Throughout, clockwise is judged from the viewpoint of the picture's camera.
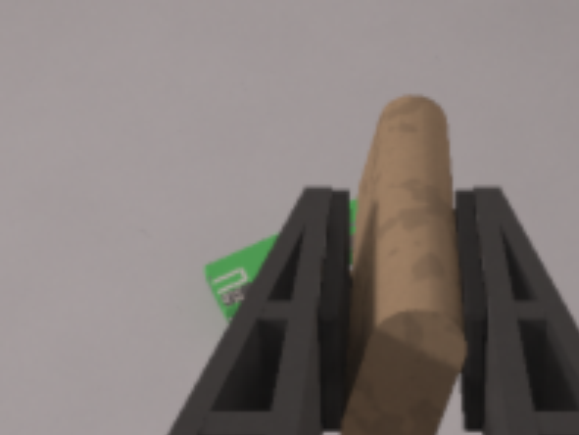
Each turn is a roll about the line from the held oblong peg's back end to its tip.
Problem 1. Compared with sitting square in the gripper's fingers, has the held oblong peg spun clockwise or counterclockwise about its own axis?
clockwise

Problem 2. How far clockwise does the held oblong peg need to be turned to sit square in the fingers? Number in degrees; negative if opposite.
-15
